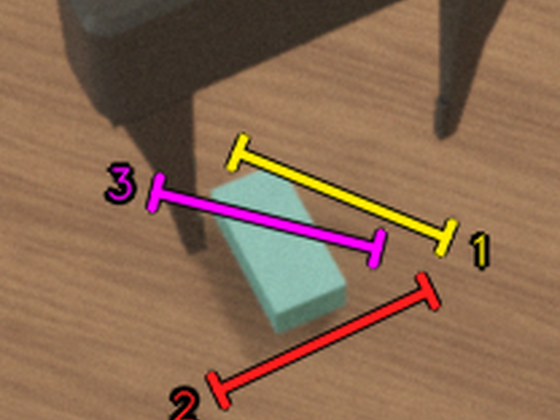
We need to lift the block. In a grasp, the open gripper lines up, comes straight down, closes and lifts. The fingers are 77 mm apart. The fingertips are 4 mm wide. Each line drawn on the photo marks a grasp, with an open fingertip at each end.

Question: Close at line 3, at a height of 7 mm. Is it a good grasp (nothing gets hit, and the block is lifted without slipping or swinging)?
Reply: Yes.
